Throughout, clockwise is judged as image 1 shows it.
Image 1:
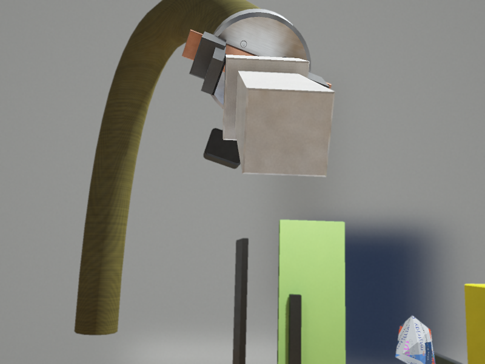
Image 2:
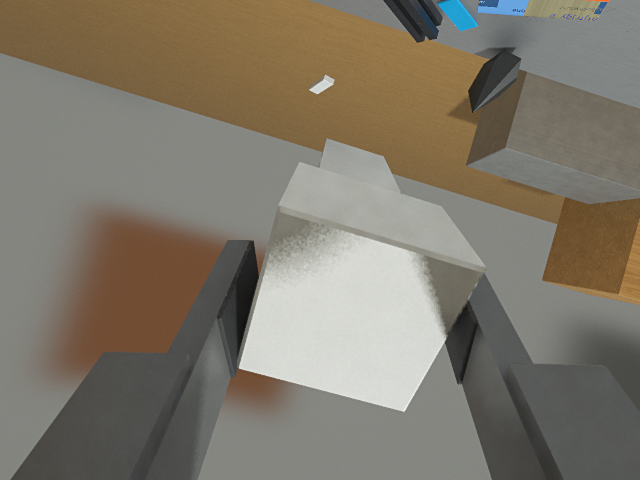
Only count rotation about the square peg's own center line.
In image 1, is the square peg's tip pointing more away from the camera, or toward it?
Toward
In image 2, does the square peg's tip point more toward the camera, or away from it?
Away
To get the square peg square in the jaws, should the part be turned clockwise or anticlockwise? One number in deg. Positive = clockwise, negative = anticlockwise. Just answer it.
18
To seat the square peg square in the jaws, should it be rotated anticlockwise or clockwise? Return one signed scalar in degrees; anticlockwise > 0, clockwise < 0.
-18
